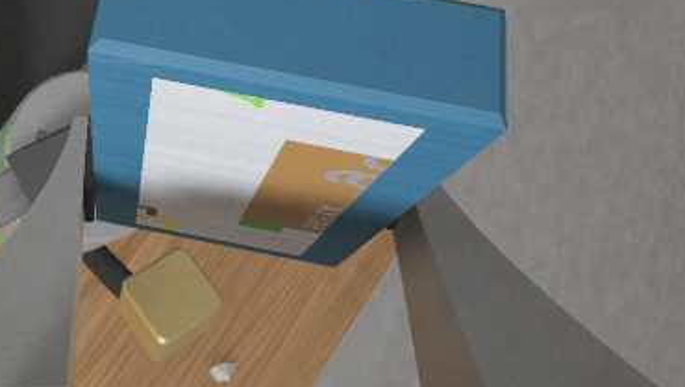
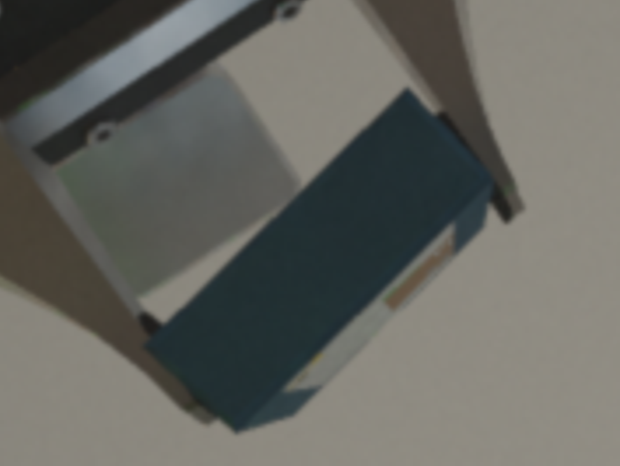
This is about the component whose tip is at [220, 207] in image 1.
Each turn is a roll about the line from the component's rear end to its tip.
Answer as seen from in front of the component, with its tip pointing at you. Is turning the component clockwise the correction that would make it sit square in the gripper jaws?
Yes
